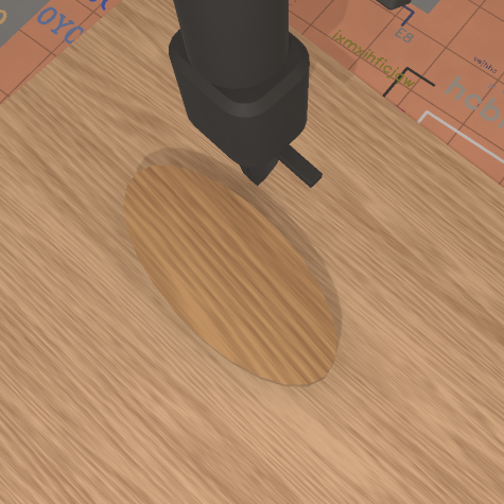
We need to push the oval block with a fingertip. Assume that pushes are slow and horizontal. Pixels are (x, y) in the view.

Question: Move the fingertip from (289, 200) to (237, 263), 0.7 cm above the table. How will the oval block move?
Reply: It slides along with almost no turn.

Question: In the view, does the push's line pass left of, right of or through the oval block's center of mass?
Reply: Through it

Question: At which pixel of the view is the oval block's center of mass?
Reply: (228, 272)

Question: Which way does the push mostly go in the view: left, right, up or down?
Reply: down
